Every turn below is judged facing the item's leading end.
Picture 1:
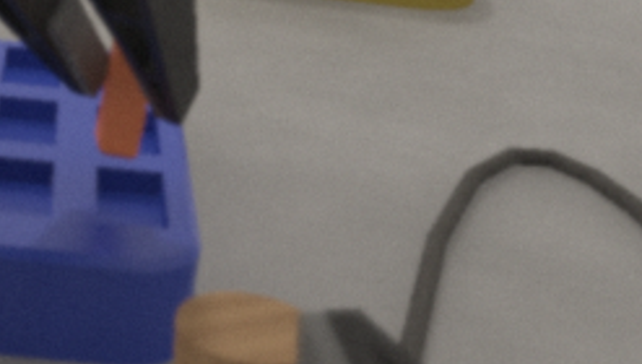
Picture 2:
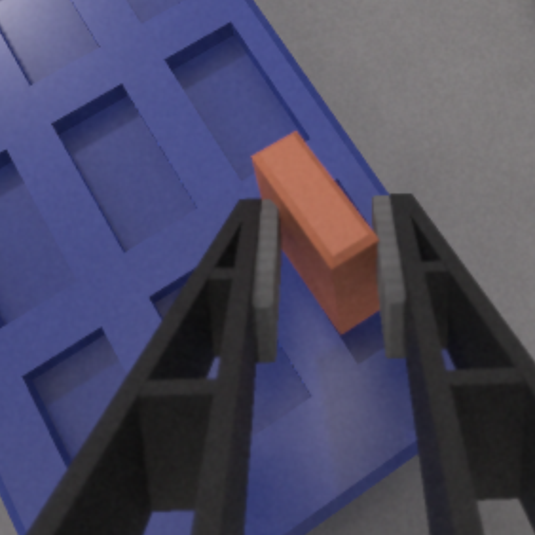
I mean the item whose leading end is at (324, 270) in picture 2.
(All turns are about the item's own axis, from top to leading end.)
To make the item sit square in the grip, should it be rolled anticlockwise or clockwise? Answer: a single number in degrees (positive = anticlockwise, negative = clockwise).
31
